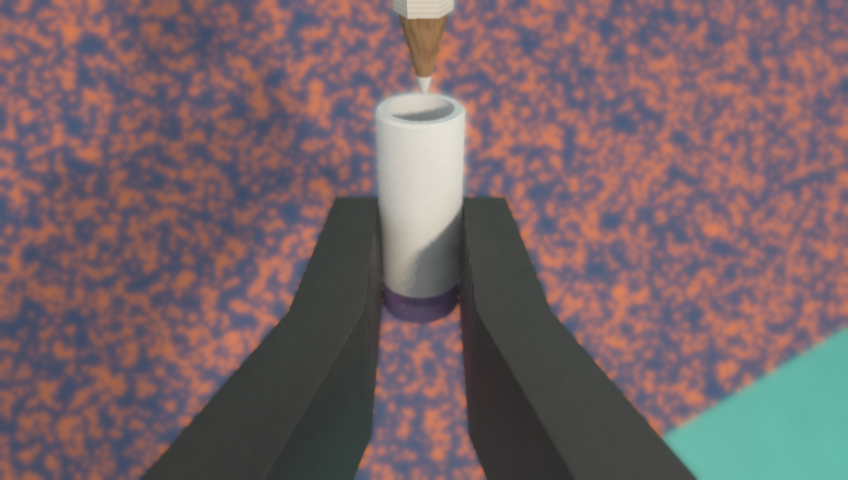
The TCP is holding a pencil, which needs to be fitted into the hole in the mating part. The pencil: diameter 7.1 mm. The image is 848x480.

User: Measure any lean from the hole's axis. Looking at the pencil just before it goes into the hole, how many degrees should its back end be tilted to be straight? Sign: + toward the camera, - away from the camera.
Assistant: -3°
